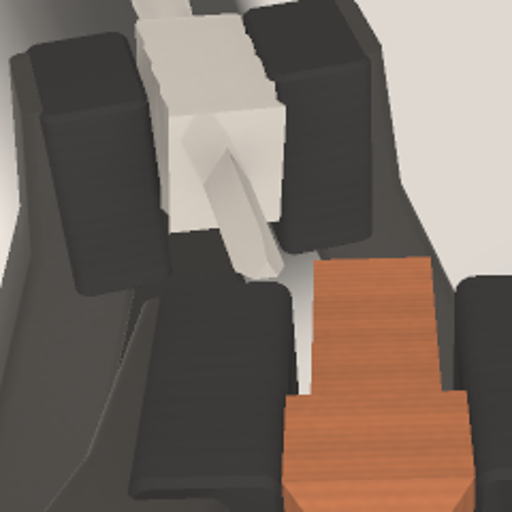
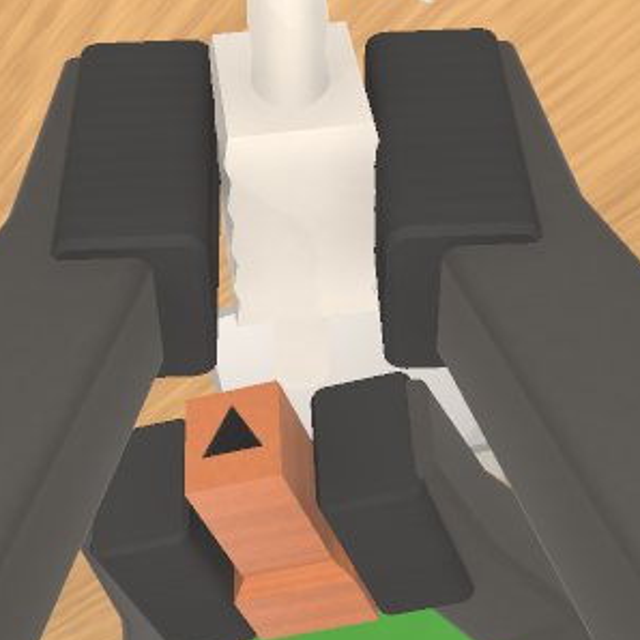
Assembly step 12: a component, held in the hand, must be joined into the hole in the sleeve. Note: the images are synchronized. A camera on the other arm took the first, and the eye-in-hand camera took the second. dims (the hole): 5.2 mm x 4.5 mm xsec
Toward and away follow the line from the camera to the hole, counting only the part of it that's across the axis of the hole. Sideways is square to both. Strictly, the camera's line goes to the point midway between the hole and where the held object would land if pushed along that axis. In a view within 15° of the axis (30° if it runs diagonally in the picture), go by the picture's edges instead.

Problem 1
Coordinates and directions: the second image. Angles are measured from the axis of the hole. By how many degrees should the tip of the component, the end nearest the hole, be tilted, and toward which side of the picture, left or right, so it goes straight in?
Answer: 17° to the right
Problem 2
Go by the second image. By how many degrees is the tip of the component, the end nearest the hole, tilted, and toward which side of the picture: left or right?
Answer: 17° to the left
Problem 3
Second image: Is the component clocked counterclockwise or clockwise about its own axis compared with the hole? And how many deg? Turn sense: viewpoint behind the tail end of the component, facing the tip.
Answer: Counterclockwise, 6 degrees
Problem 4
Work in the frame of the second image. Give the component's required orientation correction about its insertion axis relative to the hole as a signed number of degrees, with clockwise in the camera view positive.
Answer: 6°
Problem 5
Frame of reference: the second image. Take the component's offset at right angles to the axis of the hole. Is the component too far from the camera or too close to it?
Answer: Too close to the camera, by 5 mm.
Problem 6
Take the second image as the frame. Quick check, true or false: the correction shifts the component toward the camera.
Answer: False
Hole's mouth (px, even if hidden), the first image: (373, 309)
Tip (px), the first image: (266, 272)
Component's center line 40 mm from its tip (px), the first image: (169, 26)
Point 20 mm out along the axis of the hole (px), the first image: (369, 171)
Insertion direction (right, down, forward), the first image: [0.02, 0.65, -0.76]
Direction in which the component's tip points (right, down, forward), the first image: [0.30, 0.68, -0.67]
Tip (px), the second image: (301, 383)
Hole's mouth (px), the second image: (232, 435)
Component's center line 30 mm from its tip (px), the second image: (290, 96)
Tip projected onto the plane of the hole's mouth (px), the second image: (328, 433)
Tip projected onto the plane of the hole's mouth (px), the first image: (262, 330)
